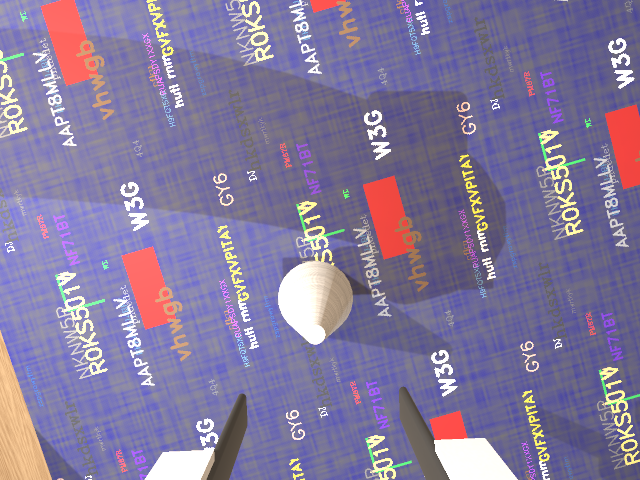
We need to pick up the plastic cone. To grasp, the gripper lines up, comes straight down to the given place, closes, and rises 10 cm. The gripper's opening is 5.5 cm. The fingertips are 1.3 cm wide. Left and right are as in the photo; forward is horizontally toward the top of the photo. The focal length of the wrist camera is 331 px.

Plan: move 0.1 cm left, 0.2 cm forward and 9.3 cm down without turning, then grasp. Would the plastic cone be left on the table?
No.
